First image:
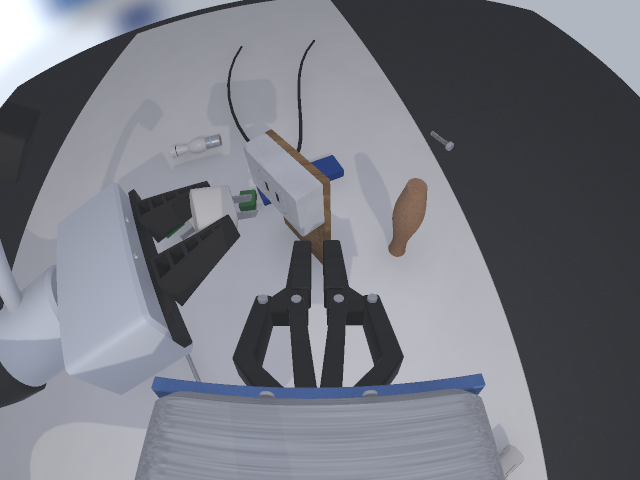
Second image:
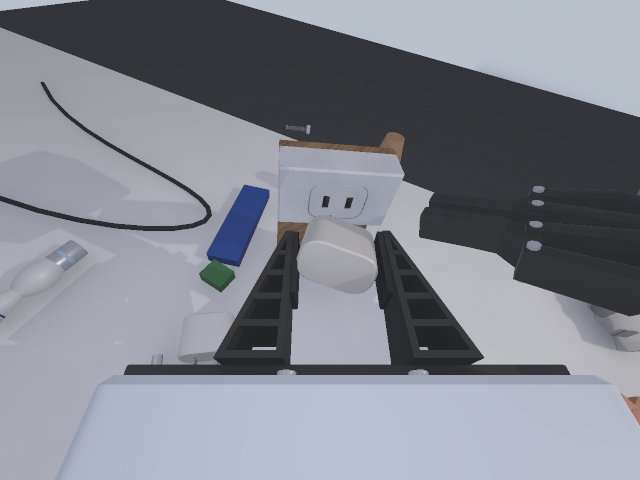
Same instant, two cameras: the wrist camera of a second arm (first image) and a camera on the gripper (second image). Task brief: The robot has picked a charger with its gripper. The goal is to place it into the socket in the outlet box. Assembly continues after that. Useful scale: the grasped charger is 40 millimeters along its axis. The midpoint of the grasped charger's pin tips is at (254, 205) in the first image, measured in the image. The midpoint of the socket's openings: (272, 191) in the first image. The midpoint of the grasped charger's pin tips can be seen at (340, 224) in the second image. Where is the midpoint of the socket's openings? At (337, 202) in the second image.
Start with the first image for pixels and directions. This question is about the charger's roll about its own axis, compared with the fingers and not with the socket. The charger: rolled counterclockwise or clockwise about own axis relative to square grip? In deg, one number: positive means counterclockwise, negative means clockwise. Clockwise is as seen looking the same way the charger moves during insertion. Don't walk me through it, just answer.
-19
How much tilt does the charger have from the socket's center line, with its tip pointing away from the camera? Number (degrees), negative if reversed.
+8
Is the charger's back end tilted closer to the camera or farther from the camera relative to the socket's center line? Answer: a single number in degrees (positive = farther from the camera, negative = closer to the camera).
-8
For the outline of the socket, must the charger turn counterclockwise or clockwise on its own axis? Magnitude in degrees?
11 deg counterclockwise
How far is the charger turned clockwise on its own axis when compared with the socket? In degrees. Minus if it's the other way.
+11
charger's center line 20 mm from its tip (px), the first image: (224, 209)
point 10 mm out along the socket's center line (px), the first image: (259, 199)
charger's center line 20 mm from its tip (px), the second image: (338, 244)
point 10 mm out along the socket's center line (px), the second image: (339, 215)
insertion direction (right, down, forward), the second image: [-0.06, -0.78, 0.62]
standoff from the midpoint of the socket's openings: 14.4 mm
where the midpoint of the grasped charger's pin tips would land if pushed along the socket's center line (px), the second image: (337, 204)
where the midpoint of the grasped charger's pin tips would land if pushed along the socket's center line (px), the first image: (272, 193)
